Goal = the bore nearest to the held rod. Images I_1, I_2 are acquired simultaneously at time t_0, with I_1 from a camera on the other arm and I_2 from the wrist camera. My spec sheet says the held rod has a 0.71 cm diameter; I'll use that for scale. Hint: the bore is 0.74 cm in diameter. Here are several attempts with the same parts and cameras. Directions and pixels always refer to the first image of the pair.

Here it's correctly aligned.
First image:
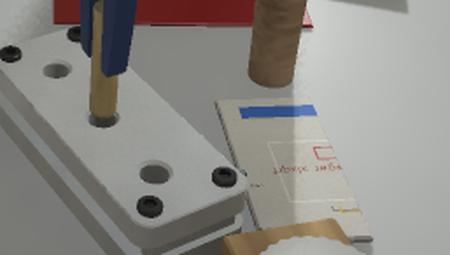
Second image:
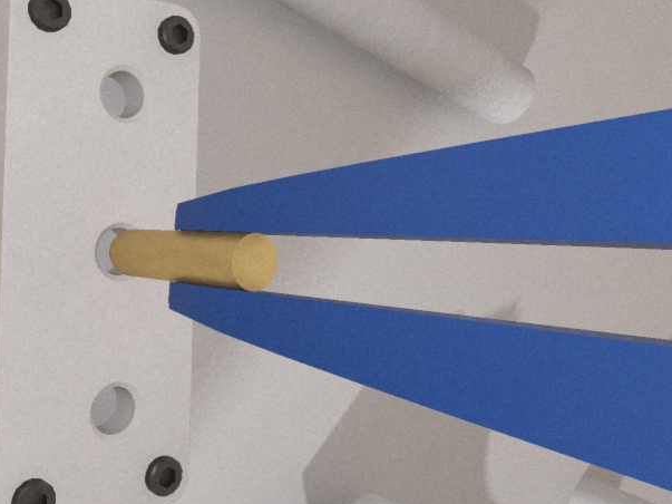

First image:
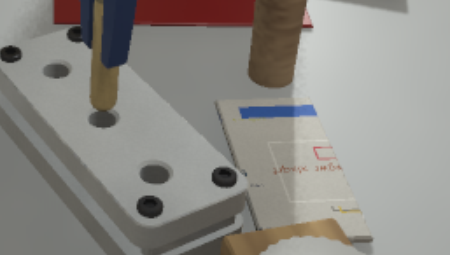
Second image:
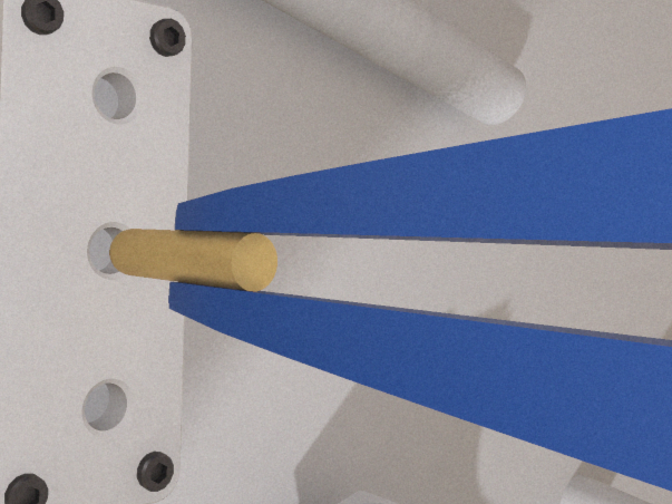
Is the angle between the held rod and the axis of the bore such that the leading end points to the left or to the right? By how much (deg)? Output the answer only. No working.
0°

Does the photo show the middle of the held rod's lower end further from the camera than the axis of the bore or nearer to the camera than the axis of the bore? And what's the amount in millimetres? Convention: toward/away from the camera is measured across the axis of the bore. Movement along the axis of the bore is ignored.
0.0 mm

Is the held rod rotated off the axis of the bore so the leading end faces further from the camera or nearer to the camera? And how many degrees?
0°
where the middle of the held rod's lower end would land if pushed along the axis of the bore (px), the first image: (102, 117)

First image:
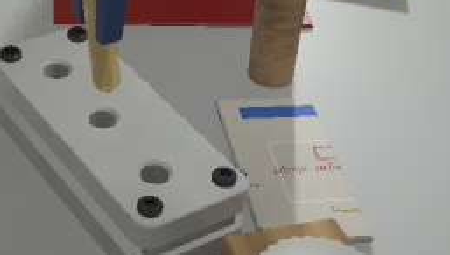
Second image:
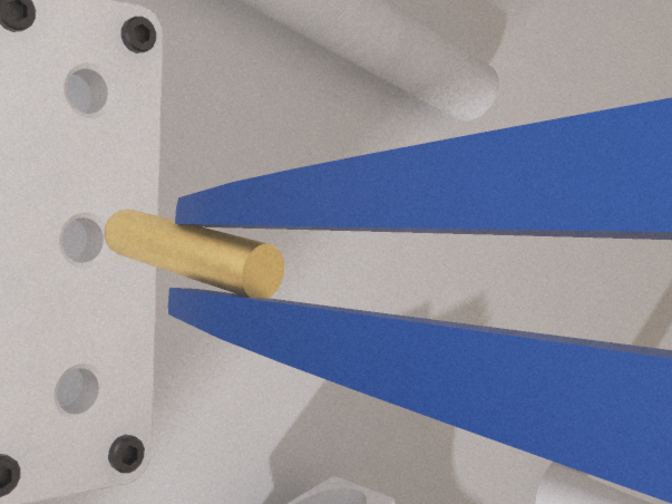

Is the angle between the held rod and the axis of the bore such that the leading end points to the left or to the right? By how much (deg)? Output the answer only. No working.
9° right

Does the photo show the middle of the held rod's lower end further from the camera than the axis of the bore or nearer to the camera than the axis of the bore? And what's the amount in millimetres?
1.7 mm nearer

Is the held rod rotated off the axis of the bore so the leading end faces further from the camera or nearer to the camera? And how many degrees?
4° nearer
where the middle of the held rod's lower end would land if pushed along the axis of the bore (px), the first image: (106, 121)
